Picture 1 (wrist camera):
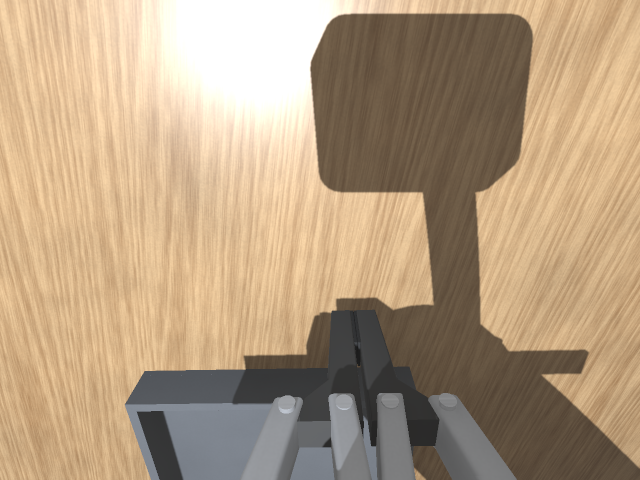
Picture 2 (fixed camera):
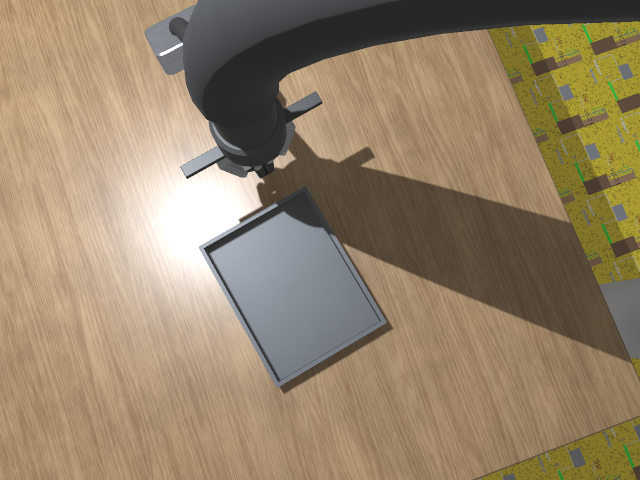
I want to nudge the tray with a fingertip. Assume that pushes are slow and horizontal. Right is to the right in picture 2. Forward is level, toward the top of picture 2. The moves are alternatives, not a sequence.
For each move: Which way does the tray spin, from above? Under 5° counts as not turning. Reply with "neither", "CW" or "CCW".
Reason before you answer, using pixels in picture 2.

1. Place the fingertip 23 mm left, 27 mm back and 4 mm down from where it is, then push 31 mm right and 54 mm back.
Center of mass: [292, 285]
Path: [241, 198] to [272, 251]
The line of the push goes through the center of mass.
That leaves almost no lever to turn it.
Answer: neither

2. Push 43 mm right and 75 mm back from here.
Center of mass: [292, 285]
Path: [264, 170] to [307, 244]
Looking along the push, its line passes 34 mm left of the center of mass.
Pushing on the left turns it clockwise.
Answer: CW

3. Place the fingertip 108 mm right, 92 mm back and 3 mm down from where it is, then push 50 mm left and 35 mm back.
Center of mass: [292, 285]
Path: [373, 261] to [323, 297]
Looking along the push, its line passes 28 mm left of the center of mass.
Pushing on the left turns it clockwise.
Answer: CW

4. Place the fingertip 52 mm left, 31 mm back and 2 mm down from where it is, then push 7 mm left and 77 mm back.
Center of mass: [292, 285]
Path: [212, 201] to [203, 278]
Looking along the push, its line passes 87 mm right of the center of mass.
Pushing on the right turns it counterclockwise.
Answer: CCW

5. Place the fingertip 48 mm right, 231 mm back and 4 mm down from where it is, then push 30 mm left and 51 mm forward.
Center of mass: [292, 285]
Path: [312, 407] to [281, 352]
Looking along the push, its line passes 41 mm left of the center of mass.
Pushing on the left turns it clockwise.
Answer: CW
